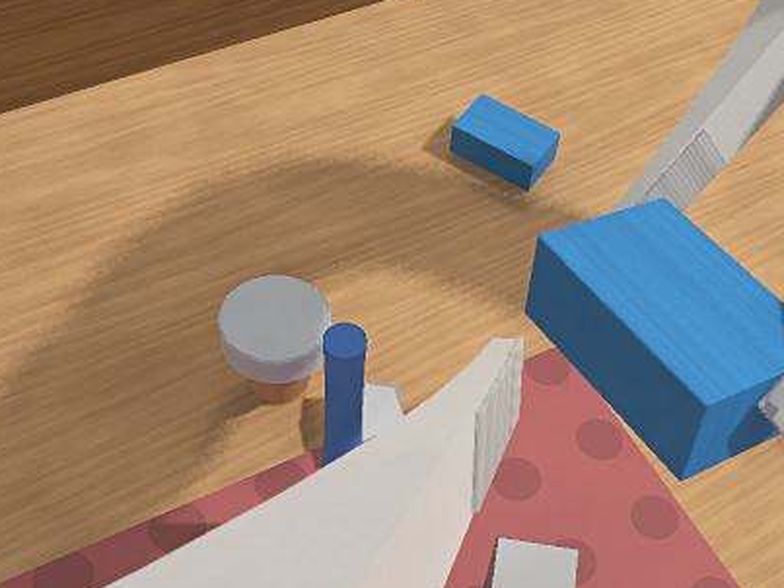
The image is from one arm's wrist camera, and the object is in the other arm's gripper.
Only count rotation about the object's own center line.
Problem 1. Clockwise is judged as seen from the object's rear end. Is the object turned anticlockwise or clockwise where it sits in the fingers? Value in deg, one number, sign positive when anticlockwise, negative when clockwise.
9
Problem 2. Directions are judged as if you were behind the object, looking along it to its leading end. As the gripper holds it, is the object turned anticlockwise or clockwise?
anticlockwise
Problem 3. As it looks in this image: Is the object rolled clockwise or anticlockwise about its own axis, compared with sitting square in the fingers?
clockwise
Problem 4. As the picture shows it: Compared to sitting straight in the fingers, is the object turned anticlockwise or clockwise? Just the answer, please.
clockwise
